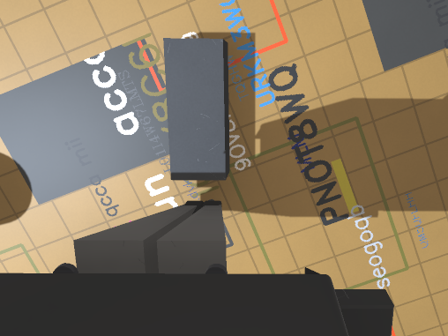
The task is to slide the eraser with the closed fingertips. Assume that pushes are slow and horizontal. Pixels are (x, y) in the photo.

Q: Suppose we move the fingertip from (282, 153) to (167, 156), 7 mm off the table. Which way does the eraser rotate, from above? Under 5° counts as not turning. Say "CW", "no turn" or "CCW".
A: CW
